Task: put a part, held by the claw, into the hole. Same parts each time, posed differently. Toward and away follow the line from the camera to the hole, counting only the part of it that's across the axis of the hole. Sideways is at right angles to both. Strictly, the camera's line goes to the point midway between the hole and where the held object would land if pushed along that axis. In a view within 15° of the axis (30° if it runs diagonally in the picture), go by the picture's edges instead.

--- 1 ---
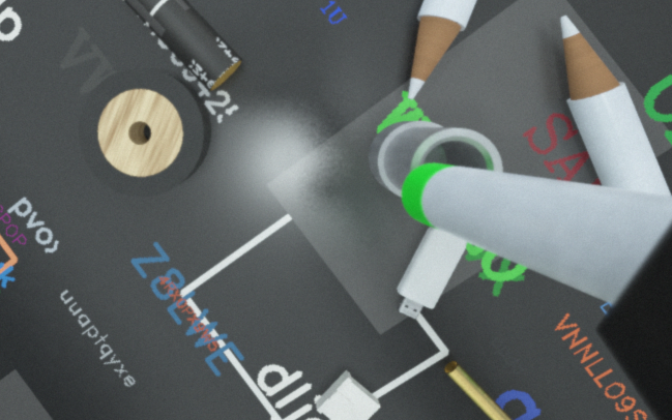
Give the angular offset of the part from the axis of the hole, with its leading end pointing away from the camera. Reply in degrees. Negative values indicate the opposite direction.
-7
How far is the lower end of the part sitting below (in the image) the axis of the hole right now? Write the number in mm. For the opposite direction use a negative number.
8.2

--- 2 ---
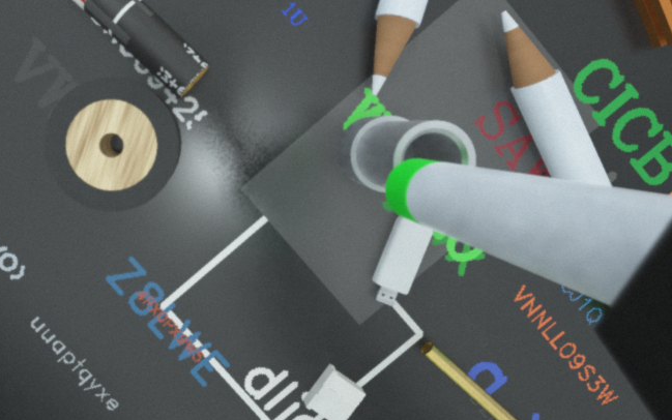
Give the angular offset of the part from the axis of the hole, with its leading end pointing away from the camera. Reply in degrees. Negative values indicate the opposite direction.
-3
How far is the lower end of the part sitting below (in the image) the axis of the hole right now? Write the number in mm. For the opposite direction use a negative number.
8.9

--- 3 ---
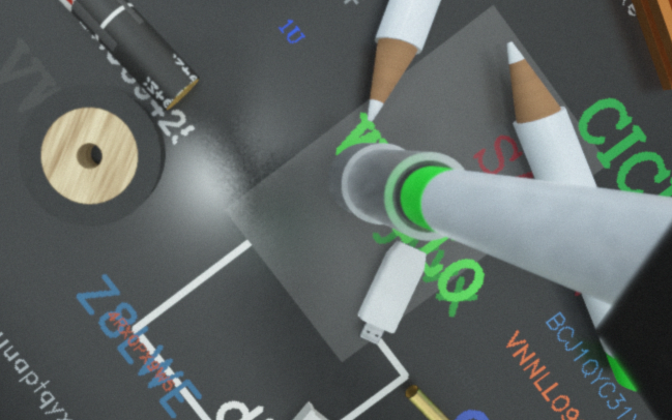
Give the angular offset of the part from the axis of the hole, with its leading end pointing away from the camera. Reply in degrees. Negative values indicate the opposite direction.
0
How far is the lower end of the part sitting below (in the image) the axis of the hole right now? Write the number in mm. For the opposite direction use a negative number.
0.0

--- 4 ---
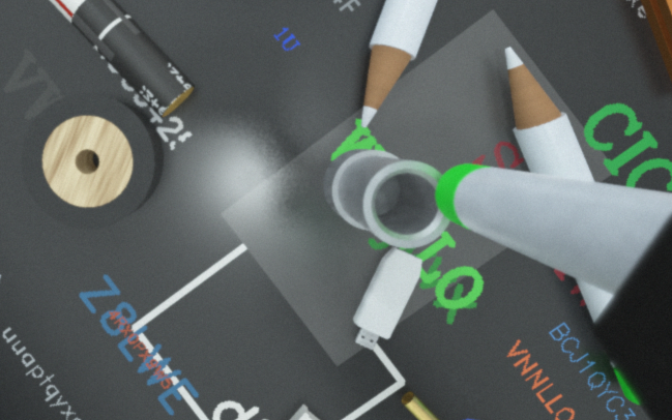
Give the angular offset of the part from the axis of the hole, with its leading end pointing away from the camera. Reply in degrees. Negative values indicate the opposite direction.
2
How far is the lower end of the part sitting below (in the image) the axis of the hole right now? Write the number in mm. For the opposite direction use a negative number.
-7.7

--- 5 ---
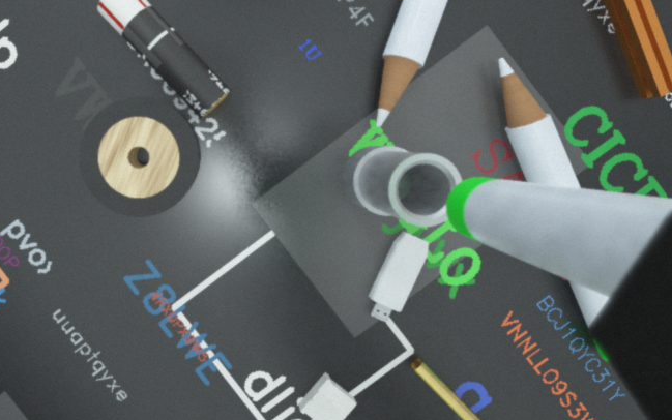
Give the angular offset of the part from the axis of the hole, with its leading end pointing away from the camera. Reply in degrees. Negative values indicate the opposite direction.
6
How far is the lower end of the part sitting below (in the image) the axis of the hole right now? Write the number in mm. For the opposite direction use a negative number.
1.4

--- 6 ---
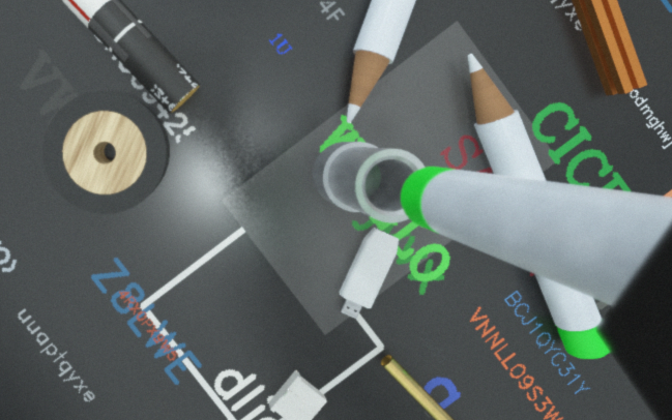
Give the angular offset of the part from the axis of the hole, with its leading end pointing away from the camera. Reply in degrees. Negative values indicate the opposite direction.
0
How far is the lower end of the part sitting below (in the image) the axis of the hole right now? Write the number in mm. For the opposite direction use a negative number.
0.4
